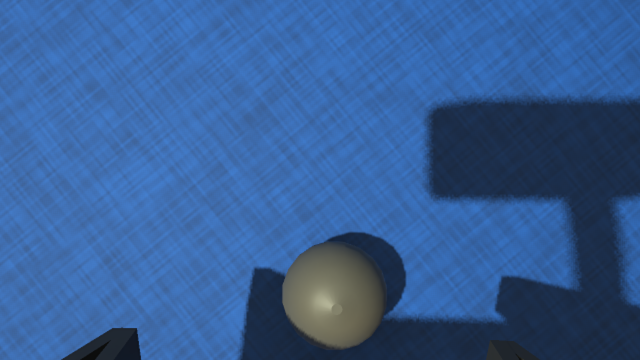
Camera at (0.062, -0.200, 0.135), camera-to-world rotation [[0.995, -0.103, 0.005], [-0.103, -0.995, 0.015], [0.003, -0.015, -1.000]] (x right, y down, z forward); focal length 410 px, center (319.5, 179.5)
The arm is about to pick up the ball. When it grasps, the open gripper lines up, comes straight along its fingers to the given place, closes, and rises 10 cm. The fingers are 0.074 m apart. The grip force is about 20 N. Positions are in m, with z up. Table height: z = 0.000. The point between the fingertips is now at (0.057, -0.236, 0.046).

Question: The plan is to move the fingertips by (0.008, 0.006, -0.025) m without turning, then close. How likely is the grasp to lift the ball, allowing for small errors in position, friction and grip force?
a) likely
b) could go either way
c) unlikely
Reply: b

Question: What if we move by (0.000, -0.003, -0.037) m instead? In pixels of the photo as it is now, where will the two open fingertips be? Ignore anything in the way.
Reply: (194, 311) and (437, 319)
